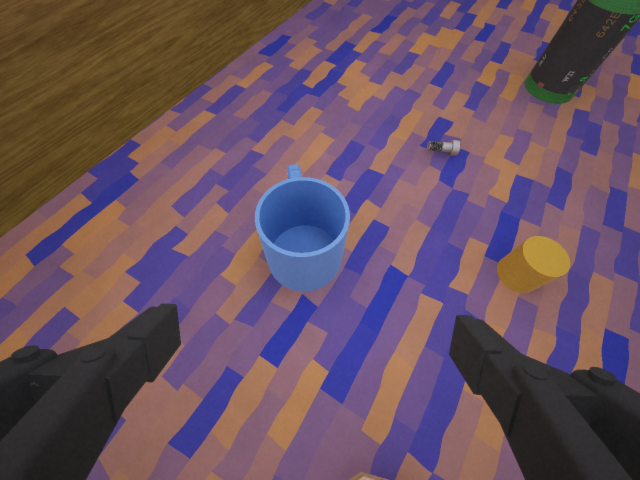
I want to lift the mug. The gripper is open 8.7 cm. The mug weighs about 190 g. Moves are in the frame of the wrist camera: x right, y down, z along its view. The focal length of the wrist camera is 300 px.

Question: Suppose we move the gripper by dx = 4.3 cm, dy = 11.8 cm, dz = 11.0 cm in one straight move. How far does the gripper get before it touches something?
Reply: All the way

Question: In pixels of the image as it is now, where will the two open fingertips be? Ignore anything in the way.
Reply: (317, 452) and (444, 457)

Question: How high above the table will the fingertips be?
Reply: 2.8 cm
